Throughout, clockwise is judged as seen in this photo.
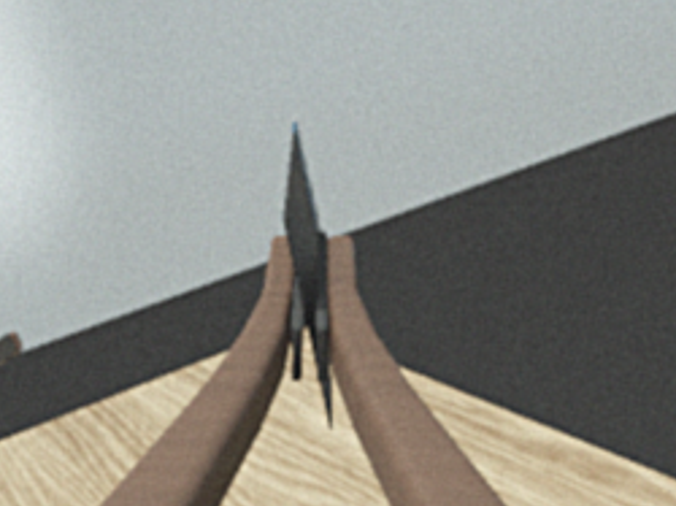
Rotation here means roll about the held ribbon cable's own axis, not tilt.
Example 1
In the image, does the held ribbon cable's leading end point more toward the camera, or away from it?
away
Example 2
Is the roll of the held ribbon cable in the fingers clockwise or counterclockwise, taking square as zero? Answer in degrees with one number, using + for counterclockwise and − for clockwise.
12
